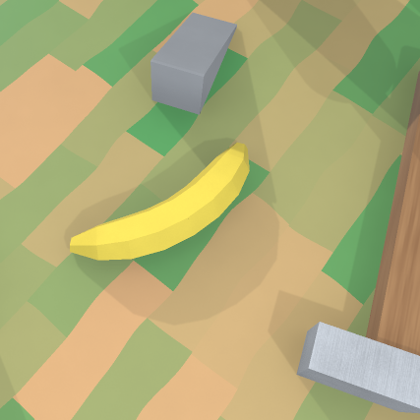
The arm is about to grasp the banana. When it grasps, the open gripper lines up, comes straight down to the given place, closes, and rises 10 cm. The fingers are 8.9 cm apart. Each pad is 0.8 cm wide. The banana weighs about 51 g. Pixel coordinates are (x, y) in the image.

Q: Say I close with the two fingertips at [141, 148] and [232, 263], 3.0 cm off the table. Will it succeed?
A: No.
